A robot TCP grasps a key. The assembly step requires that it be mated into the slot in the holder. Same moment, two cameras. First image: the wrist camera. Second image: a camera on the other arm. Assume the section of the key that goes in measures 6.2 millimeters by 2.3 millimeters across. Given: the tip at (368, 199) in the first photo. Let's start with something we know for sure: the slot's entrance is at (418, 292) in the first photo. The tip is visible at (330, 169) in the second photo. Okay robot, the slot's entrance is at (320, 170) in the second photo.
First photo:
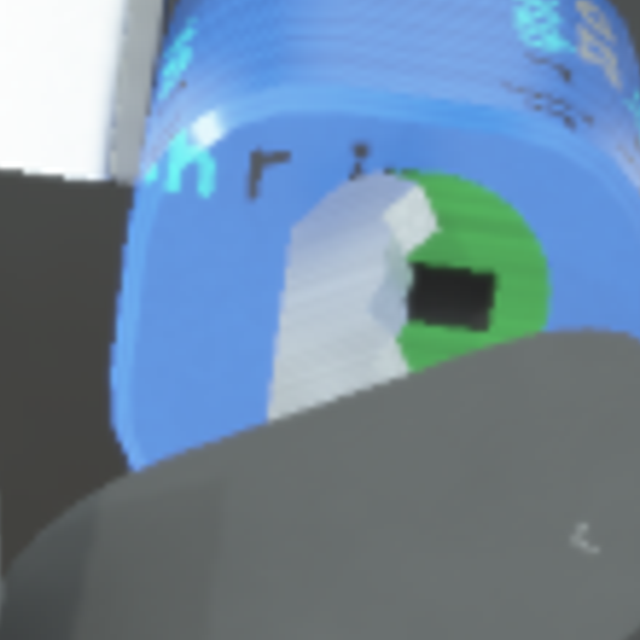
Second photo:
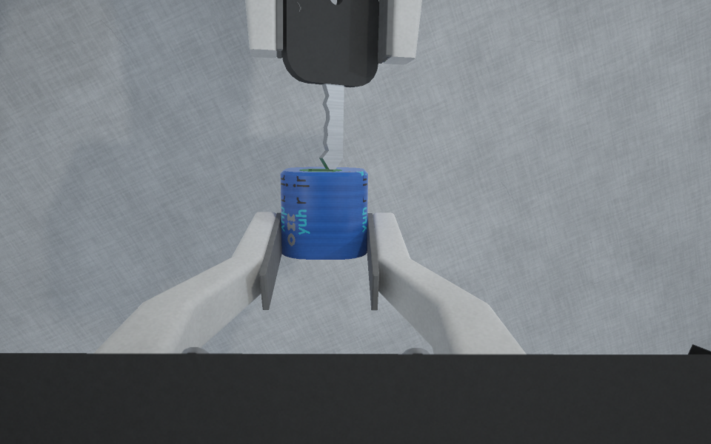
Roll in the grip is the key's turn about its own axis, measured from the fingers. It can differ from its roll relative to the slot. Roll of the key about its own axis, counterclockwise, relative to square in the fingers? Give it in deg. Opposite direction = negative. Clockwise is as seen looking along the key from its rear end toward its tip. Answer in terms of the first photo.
22

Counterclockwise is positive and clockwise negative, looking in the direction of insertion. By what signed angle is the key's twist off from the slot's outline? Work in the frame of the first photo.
+30°

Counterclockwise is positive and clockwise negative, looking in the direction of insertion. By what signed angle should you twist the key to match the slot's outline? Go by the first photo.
-30°

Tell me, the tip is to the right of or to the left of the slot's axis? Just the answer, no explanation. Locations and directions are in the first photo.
Left

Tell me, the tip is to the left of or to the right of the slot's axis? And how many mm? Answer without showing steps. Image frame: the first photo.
Left, 2 mm

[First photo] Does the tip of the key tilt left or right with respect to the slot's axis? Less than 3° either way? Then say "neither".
neither

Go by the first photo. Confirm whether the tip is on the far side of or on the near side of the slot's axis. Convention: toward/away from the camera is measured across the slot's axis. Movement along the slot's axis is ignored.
Near side

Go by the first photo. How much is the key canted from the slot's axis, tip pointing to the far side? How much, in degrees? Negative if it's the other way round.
-1

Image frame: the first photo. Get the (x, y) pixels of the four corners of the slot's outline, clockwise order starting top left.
(346, 251), (499, 272), (488, 332), (337, 312)

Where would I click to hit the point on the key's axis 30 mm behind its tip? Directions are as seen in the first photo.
(340, 529)

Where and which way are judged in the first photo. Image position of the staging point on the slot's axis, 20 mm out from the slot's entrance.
(415, 499)

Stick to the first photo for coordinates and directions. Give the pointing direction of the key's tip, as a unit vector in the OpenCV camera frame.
[-0.04, -0.47, 0.88]

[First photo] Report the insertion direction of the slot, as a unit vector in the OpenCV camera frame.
[-0.05, -0.46, 0.89]

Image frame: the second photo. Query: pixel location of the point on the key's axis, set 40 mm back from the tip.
(332, 15)

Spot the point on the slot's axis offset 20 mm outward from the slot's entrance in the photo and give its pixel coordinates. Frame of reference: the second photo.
(320, 97)

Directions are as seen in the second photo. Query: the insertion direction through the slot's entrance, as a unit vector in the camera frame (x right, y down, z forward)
[-0.01, 0.99, 0.17]

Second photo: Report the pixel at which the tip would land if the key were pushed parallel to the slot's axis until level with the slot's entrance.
(330, 171)

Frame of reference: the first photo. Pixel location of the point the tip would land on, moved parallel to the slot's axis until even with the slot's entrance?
(369, 193)

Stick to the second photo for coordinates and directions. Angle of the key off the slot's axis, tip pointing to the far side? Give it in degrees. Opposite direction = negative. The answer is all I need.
-1
